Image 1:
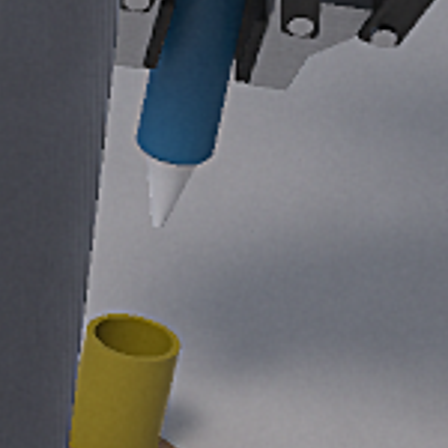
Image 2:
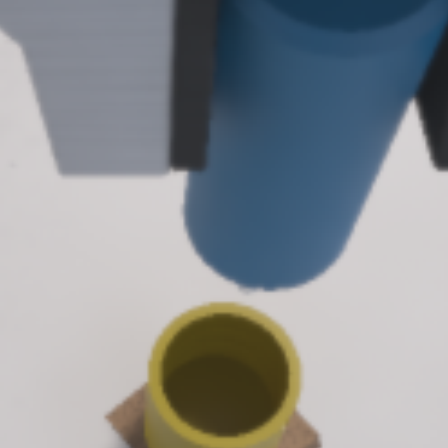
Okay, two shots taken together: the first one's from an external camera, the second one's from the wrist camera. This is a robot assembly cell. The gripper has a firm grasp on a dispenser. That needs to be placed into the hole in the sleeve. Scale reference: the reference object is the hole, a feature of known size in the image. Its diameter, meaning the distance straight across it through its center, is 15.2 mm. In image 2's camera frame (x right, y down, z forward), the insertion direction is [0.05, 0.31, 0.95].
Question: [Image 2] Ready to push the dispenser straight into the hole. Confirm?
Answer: Yes. It's lined up and straight, so slide it straight in.
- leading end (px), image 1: [157, 225]
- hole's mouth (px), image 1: [133, 337]
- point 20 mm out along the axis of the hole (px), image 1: [154, 242]
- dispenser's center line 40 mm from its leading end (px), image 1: [199, 28]
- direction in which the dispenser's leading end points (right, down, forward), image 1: [-0.20, 0.92, 0.34]
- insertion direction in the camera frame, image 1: [-0.20, 0.92, 0.34]
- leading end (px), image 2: [247, 284]
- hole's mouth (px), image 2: [224, 374]
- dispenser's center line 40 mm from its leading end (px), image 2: [310, 58]
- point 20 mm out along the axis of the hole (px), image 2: [240, 313]
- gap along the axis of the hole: 24 mm
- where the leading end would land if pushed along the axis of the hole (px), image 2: [226, 363]
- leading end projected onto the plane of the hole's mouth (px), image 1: [132, 340]
